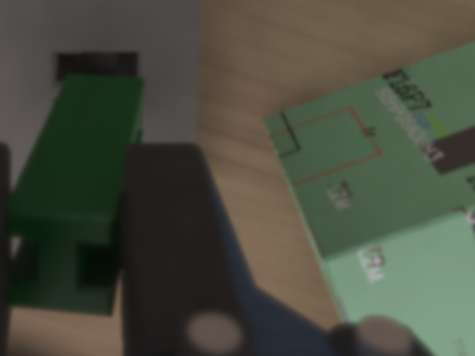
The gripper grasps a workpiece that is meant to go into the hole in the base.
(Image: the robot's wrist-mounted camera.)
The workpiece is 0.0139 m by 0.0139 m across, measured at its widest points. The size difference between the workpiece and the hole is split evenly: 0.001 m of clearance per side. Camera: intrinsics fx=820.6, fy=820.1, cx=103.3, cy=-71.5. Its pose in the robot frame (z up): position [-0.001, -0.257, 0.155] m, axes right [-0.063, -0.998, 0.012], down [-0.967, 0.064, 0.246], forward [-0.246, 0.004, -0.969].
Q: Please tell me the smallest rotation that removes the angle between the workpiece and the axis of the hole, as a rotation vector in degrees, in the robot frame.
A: [8, -4, 0]
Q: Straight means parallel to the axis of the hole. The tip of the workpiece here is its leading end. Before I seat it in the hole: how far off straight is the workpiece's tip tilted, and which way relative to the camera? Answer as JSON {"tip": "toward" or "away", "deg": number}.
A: {"tip": "away", "deg": 4}
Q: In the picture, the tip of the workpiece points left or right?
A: right
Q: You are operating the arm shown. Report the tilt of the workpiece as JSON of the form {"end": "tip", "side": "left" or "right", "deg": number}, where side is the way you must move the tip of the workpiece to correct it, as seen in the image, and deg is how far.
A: {"end": "tip", "side": "left", "deg": 8}
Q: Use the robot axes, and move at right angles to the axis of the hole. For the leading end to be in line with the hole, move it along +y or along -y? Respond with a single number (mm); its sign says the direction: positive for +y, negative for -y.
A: 1.5
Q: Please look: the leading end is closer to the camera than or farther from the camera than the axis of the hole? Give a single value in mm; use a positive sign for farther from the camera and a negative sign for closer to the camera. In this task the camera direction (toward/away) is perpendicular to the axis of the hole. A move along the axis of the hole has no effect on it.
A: -0.2
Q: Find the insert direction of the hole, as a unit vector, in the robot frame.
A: [0.00, 0.00, -1.00]
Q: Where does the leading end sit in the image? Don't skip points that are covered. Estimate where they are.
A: [105, 111]
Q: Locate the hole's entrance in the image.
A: [97, 92]
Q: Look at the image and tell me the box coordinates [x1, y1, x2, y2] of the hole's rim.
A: [55, 53, 138, 130]
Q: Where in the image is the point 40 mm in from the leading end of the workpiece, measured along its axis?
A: [68, 230]
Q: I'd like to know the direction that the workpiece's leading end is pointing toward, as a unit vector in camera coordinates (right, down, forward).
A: [0.13, -0.18, 0.97]
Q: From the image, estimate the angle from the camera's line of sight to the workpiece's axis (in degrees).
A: 24°
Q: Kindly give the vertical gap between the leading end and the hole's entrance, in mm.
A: 8.3 mm
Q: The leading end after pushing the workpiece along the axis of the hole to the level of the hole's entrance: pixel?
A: [104, 91]
